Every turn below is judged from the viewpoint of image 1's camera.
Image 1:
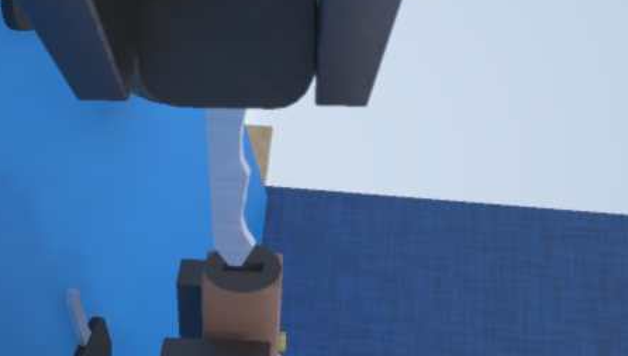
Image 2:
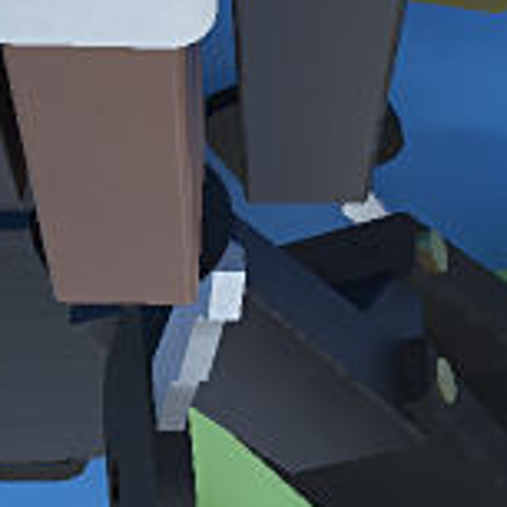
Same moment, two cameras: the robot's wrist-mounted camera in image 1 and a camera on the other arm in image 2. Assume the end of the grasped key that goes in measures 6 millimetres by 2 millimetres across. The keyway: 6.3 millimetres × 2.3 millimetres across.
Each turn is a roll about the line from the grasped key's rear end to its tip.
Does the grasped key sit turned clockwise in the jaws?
yes
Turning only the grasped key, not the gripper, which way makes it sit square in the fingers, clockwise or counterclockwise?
counterclockwise
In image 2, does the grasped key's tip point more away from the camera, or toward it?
toward
